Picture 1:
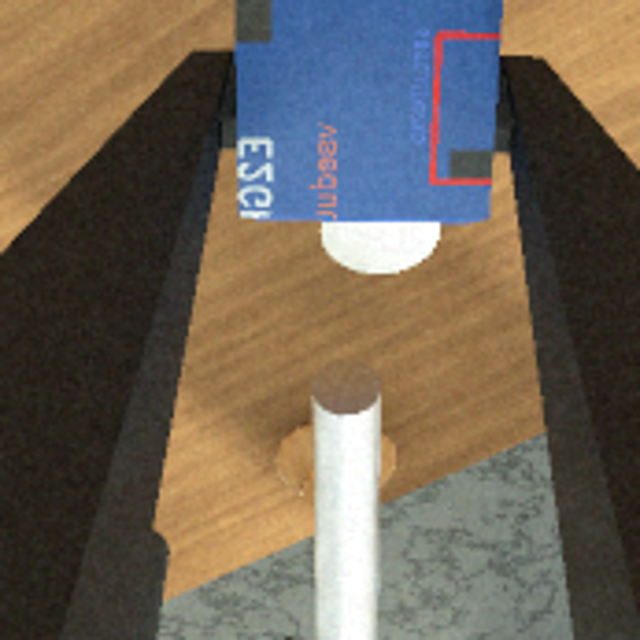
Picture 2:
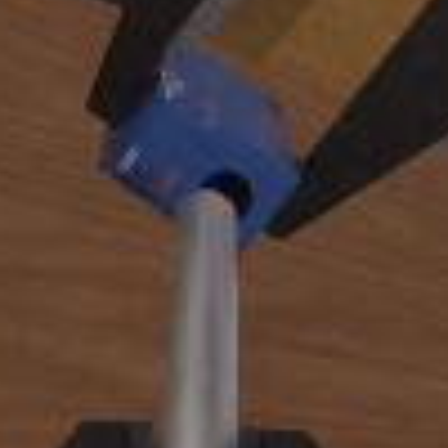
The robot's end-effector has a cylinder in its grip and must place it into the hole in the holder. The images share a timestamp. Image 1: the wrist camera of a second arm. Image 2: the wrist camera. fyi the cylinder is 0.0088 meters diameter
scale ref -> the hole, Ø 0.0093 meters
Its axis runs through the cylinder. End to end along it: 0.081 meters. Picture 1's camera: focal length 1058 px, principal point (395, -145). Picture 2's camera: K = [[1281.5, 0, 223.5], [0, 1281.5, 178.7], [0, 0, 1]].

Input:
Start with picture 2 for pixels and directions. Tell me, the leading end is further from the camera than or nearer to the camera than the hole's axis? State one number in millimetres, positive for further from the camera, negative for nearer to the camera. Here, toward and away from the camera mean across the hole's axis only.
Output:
-7.0

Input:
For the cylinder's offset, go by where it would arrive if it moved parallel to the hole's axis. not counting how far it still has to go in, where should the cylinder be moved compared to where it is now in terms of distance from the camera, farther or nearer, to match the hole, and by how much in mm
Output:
farther, 7.0 mm

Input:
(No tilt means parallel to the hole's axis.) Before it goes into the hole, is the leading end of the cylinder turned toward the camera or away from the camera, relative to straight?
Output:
toward

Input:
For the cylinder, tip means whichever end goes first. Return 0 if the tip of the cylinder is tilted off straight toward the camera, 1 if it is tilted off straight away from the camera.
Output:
0

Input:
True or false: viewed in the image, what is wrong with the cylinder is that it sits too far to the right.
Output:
False

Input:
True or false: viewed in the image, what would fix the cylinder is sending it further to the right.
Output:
True
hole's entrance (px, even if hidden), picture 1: (407, 185)
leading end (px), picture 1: (346, 386)
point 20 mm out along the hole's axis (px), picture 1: (402, 320)
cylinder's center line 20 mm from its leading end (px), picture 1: (346, 497)
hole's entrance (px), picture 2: (224, 197)
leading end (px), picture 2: (205, 218)
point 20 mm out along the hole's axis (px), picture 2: (228, 242)
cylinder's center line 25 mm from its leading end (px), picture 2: (201, 301)
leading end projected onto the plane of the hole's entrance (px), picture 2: (202, 158)
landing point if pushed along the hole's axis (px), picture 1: (350, 201)
